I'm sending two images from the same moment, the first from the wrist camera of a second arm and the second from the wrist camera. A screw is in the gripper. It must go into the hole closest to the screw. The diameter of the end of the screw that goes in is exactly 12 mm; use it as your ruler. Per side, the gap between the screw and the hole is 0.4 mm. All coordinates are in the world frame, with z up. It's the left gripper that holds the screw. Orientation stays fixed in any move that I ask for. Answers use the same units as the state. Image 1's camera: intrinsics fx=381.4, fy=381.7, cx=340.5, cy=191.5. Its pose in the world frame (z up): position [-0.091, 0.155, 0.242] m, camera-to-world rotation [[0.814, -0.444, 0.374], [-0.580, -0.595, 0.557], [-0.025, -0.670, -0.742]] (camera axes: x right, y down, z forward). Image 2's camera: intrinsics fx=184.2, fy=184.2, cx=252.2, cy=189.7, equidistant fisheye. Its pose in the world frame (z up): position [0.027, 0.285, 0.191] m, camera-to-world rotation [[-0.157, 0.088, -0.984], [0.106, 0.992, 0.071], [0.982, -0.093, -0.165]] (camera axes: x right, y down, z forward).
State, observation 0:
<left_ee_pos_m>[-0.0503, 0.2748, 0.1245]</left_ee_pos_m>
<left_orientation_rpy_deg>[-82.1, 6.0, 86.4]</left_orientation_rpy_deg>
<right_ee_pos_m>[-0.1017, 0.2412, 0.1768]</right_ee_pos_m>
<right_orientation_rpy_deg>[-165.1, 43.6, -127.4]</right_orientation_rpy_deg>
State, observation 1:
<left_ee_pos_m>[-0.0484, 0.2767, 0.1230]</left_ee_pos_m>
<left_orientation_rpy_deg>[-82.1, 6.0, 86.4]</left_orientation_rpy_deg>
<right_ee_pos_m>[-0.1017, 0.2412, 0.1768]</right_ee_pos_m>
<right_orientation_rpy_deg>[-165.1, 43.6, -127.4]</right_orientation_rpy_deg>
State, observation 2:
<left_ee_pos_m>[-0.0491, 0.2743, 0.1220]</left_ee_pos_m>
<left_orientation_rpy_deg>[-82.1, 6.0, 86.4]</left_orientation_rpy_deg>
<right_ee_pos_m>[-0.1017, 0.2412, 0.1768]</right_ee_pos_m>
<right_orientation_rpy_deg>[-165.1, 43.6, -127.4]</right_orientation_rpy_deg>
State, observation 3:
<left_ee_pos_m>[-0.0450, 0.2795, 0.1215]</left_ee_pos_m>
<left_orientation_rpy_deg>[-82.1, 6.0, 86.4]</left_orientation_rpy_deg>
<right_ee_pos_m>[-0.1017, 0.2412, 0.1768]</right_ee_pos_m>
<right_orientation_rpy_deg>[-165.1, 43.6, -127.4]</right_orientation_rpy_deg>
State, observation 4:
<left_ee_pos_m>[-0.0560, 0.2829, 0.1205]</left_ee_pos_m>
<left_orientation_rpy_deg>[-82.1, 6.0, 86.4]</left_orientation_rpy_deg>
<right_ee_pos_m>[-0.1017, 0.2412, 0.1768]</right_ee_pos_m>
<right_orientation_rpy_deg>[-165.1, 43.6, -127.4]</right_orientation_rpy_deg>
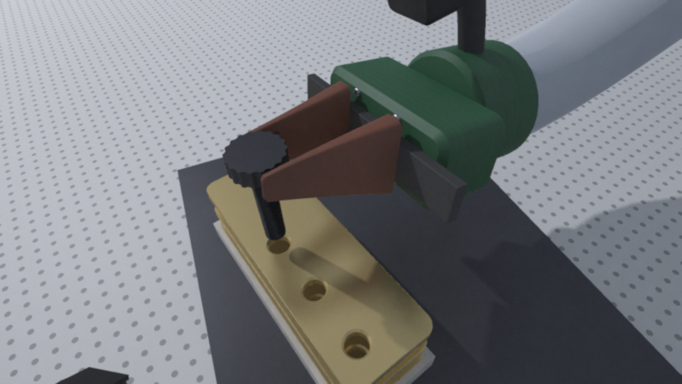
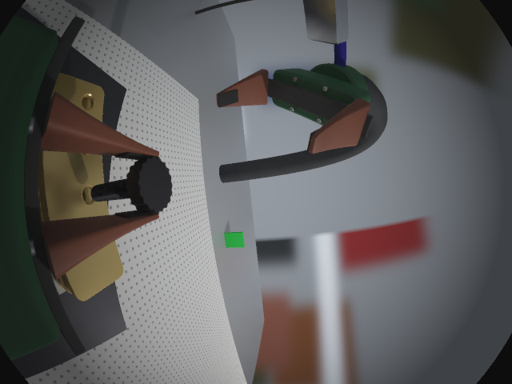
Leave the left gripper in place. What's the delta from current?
[0.0000, 0.0000, 0.0000]
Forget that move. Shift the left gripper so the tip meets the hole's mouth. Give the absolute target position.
[-0.0558, 0.2829, 0.1090]
